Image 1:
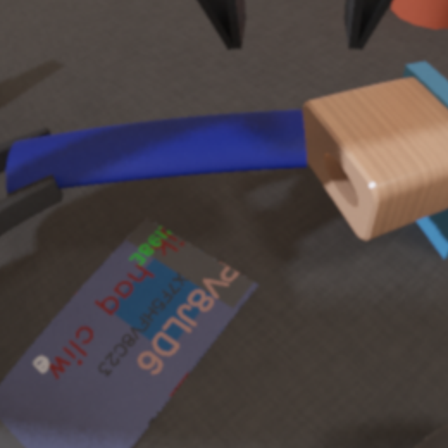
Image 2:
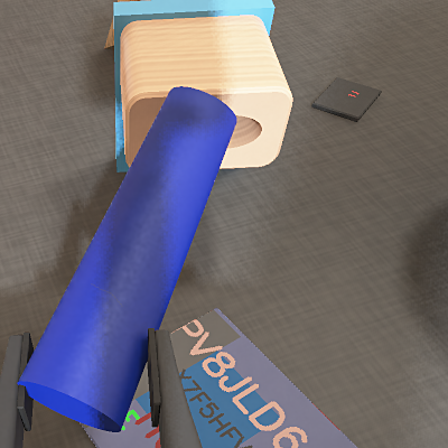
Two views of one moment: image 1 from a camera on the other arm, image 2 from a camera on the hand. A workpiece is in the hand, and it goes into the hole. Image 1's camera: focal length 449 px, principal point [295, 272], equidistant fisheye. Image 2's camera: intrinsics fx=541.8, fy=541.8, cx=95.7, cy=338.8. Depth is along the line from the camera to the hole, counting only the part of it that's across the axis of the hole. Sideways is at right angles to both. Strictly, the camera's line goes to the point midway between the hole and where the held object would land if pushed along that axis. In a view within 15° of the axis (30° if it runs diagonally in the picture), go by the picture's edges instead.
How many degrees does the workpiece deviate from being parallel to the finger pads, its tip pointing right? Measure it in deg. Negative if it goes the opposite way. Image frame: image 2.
21
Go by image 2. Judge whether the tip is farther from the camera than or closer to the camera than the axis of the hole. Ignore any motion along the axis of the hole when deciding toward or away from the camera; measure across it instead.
Closer
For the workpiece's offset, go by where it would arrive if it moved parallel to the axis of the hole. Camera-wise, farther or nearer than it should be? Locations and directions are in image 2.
Nearer
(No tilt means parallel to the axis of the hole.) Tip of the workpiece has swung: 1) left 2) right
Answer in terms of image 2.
2
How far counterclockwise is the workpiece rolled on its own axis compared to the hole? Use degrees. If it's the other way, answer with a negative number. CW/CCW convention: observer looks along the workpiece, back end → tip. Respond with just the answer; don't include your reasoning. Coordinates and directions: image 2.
-18
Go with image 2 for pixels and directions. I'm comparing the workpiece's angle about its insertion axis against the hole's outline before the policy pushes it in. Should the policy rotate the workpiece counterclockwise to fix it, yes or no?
Yes.
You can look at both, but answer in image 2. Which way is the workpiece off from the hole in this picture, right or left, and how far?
Left, 4.3 mm
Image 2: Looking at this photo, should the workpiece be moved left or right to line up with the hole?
It should be moved right.
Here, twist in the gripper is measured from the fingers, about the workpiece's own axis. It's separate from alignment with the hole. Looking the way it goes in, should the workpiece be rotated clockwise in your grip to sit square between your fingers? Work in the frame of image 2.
No
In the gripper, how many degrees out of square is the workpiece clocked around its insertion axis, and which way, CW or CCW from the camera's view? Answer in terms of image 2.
18° CW
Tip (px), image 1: [303, 137]
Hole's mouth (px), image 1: [340, 179]
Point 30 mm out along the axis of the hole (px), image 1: [262, 206]
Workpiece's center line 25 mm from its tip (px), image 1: [228, 141]
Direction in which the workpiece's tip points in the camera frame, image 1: [1.00, -0.06, 0.05]
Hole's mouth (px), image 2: [223, 132]
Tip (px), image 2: [202, 107]
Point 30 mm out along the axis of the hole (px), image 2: [237, 191]
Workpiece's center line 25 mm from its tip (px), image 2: [180, 157]
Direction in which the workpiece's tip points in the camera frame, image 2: [0.35, -0.77, 0.53]
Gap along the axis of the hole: 10.2 mm
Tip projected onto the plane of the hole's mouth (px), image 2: [198, 89]
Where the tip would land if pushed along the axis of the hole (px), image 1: [330, 129]
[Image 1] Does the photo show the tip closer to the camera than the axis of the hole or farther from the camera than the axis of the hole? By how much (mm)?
5.4 mm closer
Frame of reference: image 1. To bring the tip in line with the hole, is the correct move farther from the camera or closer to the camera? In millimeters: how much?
5.4 mm farther
